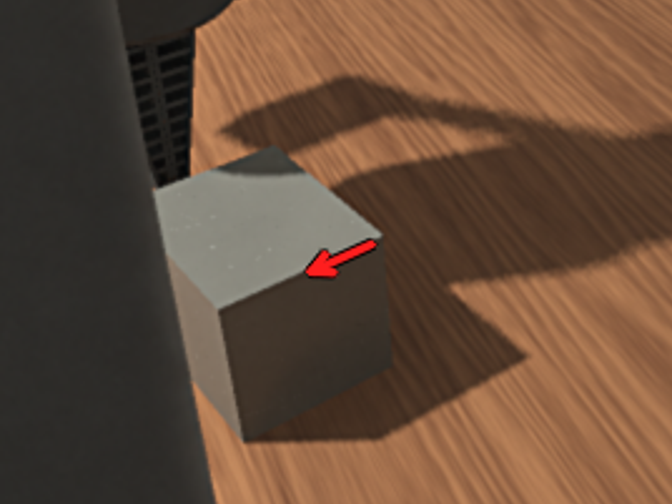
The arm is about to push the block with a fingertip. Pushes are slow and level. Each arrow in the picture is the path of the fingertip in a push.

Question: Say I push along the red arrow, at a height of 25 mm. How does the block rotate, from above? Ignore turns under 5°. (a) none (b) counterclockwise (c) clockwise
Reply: a
